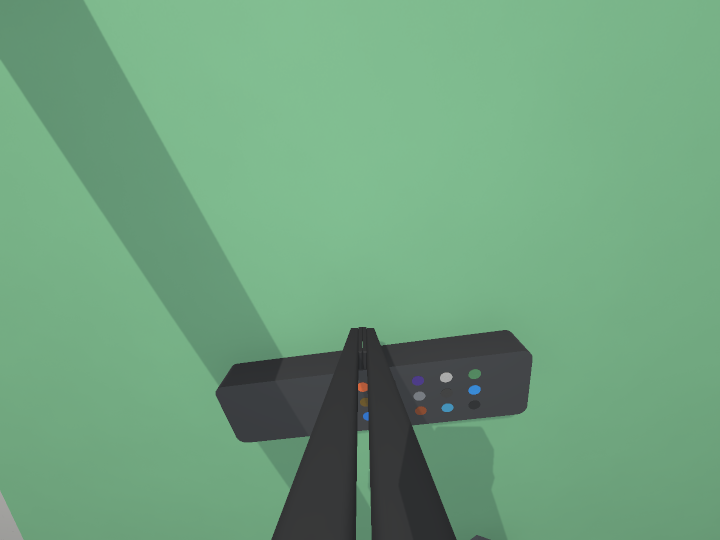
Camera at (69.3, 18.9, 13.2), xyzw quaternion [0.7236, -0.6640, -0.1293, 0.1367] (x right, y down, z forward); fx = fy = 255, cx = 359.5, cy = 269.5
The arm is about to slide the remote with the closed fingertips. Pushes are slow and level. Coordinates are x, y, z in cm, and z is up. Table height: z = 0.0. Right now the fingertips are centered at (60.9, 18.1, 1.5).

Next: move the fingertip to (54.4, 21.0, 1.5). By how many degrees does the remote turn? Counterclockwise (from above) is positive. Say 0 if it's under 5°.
23

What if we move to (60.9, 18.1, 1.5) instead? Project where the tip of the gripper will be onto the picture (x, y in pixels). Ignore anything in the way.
(361, 334)

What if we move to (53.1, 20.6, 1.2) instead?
(314, 425)

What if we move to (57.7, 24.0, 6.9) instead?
(206, 474)
